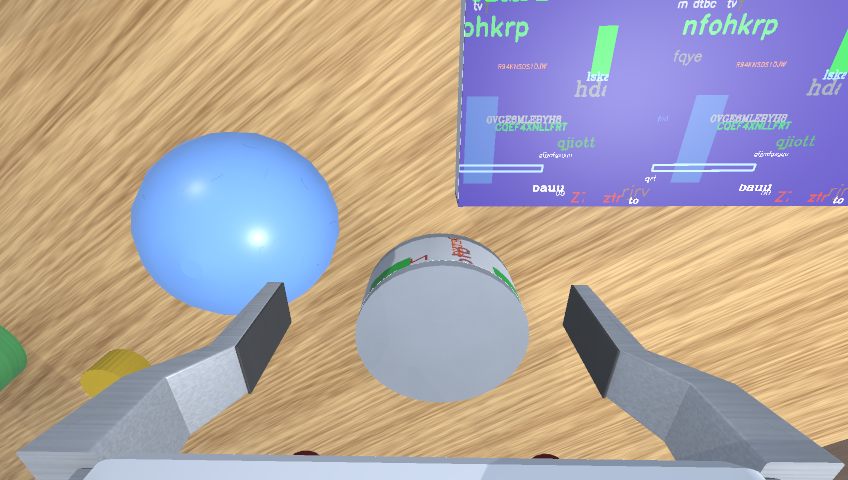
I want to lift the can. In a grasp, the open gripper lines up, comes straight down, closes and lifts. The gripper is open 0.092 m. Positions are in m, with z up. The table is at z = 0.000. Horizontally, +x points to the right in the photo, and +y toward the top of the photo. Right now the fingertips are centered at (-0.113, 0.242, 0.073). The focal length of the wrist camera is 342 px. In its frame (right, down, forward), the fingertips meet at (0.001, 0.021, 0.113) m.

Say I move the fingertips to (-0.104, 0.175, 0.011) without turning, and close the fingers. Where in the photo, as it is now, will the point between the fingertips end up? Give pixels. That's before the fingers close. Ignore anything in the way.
(442, 337)

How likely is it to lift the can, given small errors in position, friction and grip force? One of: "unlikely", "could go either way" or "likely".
likely

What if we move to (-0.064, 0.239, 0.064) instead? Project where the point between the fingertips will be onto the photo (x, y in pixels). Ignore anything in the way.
(566, 297)

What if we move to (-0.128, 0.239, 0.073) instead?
(382, 311)

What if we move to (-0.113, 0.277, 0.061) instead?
(427, 189)

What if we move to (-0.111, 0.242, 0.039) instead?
(433, 256)
